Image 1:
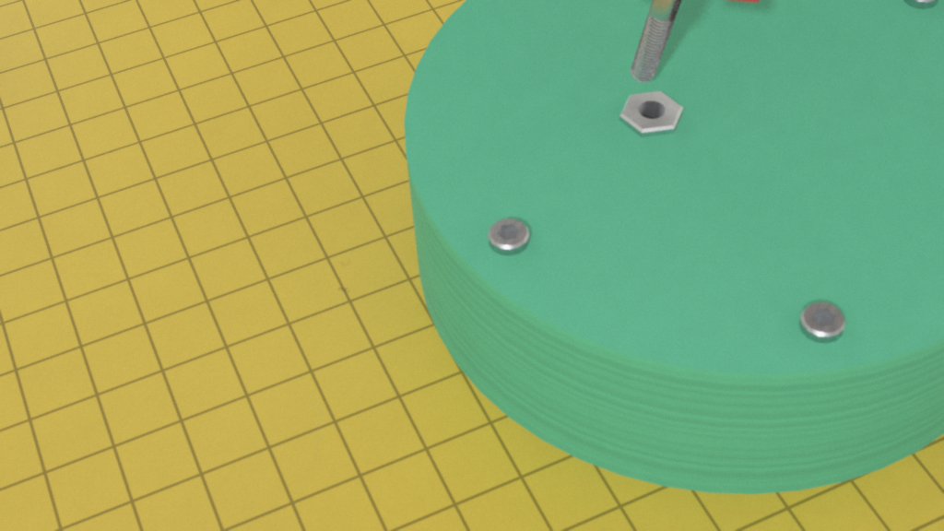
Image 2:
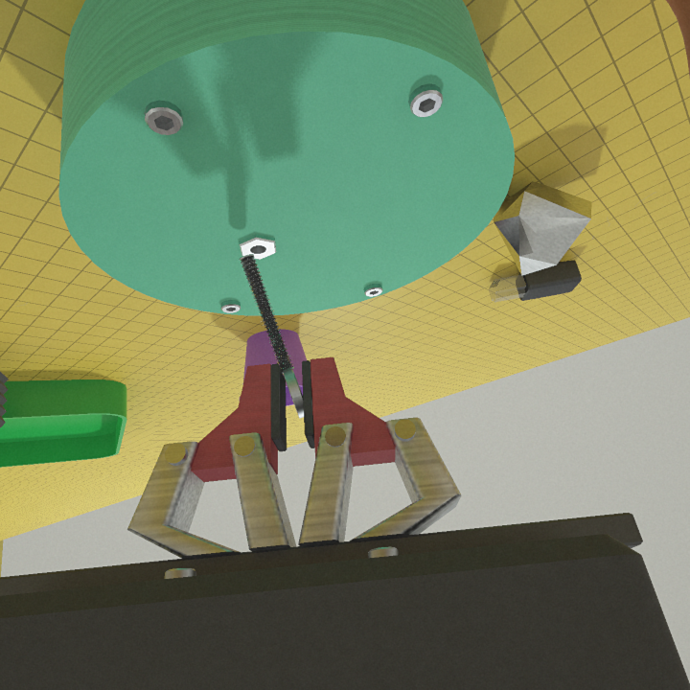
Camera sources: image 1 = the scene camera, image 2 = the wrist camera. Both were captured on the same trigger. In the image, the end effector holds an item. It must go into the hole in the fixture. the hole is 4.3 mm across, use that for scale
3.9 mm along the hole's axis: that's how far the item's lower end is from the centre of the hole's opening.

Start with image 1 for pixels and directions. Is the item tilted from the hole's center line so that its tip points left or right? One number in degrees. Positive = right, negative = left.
-7
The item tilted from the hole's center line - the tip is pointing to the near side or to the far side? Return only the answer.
Far side
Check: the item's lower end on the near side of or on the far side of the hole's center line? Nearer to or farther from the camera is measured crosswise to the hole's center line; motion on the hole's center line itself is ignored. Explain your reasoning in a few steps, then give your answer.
Image 1: tip at (642, 71), hole at (651, 109)
Image 2: tip at (246, 256), hole at (258, 249)
Let g be the gap along the axis, d the offset away from image 1's camera, and s the offset to the right in image 1
s ≈ -1.9 mm
In image 1 it looks 5.9 mm out along the axis: 0.74 g + 0.67 d = 5.9
In image 2 it looks 1.3 mm out along the axis: 0.85 g - 0.5 d - 0.15 s = 1.3
Solving: g = 3.9 mm, d = 4.5 mm
So: Far side
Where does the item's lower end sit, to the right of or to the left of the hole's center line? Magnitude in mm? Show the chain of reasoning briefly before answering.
Tip at (642, 71), hole at (651, 109)
Gap along the axis ≈ 3.9 mm
Pushed straight in, it lands at (641, 90)
Its miss has a component of 11.8 px left
Scale that way ≈ 6.26 px/mm
Offset = 11.8 / 6.26 = 1.9 mm
So: Left, 1.9 mm
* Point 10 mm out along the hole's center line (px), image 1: (655, 61)
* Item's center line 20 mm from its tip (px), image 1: (662, 14)
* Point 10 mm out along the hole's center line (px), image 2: (262, 284)
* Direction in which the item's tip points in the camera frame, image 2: [-0.33, -0.94, -0.07]
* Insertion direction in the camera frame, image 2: [-0.16, -0.93, 0.33]
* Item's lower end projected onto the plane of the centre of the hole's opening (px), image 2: (244, 242)
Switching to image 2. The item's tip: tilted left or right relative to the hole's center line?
Left
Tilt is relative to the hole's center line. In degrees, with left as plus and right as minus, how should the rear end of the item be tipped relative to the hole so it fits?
+13°
